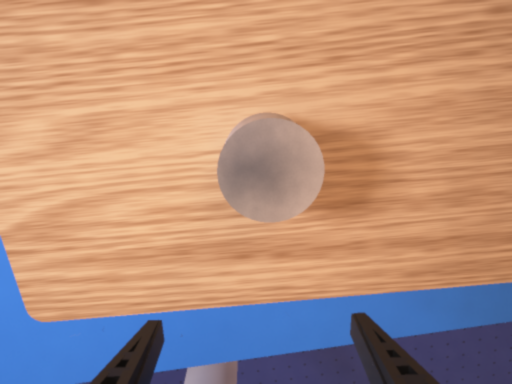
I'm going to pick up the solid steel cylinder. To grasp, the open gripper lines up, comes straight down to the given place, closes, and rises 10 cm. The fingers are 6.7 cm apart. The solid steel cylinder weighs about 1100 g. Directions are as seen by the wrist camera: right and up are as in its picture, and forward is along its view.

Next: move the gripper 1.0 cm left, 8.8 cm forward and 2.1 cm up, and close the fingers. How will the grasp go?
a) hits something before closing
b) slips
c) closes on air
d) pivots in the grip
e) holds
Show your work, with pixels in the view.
Open fingertips: (186, 237) and (293, 234)
Their height above the table: 4.3 cm
Way in: clear.
Between the pads: nothing. They close 0.5 cm to the side of it.
Answer: c

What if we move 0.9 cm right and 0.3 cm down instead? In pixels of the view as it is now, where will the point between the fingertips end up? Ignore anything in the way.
(282, 334)

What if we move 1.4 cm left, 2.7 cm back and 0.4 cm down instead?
(207, 383)

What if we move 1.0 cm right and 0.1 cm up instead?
(285, 325)
